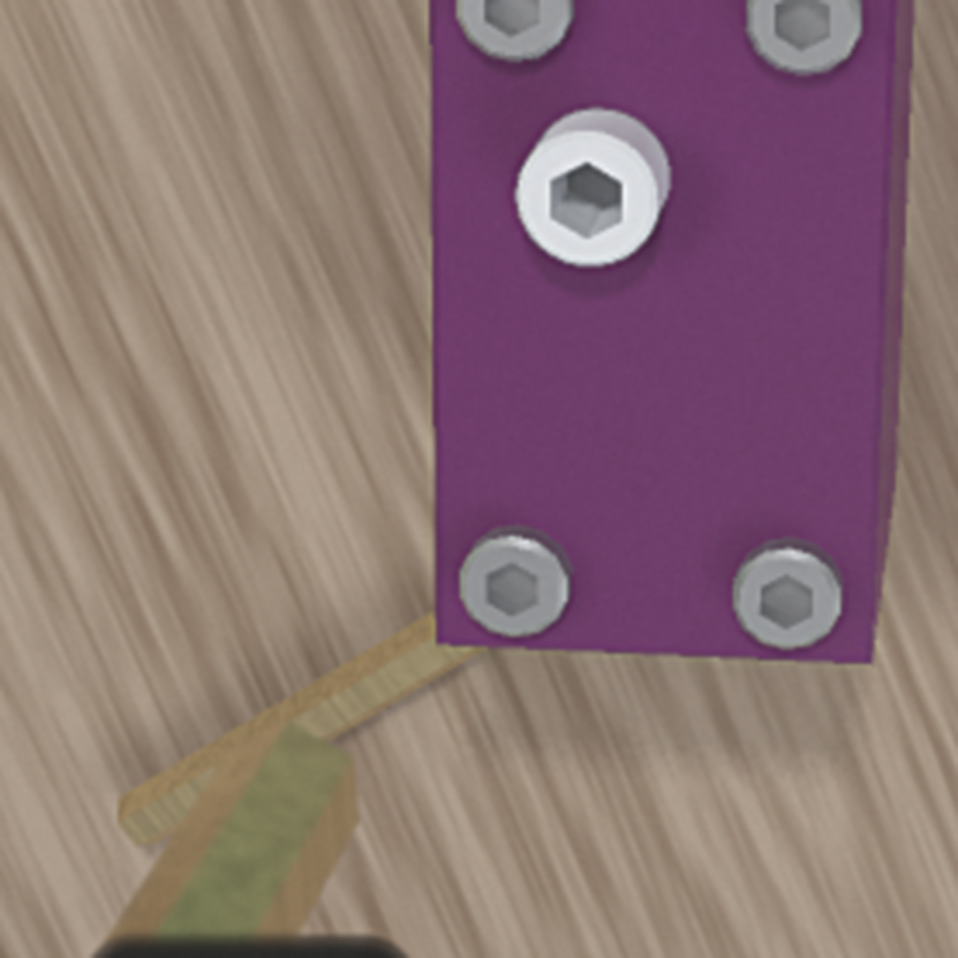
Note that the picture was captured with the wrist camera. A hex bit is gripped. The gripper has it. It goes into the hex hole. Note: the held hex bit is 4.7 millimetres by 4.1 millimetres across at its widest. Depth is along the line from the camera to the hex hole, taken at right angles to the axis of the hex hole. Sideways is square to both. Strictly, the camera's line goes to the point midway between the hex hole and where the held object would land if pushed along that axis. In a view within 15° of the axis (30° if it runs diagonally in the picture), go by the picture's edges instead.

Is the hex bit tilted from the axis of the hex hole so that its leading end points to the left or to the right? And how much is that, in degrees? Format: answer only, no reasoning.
1° right

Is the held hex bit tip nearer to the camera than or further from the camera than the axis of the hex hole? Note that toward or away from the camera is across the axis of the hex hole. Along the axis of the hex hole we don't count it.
nearer

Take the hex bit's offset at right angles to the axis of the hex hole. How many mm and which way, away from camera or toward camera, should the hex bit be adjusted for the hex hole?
4 mm away from the camera.

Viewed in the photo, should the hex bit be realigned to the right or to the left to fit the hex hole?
Left

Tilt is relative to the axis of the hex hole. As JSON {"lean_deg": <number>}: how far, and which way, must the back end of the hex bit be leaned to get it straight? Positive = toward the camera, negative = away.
{"lean_deg": 3}

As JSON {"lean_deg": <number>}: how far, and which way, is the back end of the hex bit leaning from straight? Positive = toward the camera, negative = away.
{"lean_deg": -3}
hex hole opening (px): (586, 200)
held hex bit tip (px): (296, 781)
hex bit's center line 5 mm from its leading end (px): (241, 875)
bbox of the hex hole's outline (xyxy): [550, 163, 622, 237]
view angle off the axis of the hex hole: 21°
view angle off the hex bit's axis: 37°

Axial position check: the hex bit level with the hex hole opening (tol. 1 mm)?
no
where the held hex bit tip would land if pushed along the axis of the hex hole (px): (637, 146)
